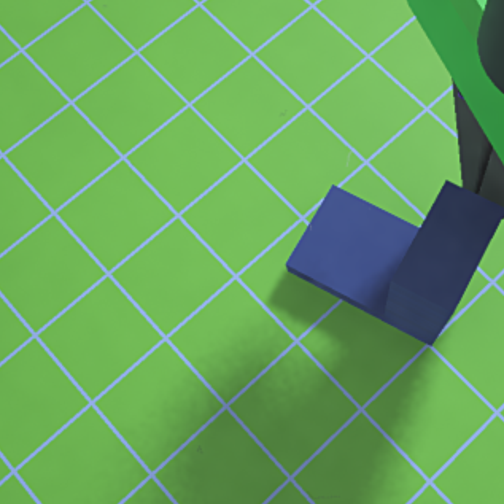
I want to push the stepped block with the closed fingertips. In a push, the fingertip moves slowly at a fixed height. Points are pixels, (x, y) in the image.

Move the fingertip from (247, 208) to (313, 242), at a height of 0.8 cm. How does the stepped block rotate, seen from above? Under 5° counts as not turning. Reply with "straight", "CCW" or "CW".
straight
